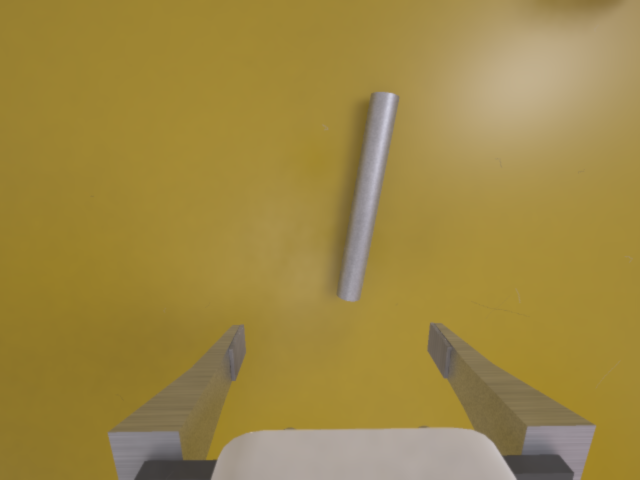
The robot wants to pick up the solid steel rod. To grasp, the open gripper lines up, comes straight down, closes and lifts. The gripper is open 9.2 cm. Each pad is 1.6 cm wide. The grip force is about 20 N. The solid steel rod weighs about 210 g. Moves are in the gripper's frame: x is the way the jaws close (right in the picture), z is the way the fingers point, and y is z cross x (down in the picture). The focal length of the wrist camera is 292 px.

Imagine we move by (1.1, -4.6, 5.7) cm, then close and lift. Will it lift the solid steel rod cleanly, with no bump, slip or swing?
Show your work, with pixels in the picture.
Open fingertips: (278, 224) and (419, 223)
Their height above the table: 0.6 cm
Way in: clear.
The fingers overlap it by 1.1 cm from their tips.
Width at the pads: 1.9 cm
Once gripped, the pads press on it head-on.
Weight: about 210 g
Center of mass: (365, 204), 1.3 cm horizontally from the middle of where it's gripped
The pads can hold that.
Answer: Yes.

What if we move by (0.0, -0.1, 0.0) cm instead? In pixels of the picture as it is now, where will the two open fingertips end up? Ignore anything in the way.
(245, 336) and (428, 334)

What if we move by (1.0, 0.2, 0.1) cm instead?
(266, 340) and (446, 338)
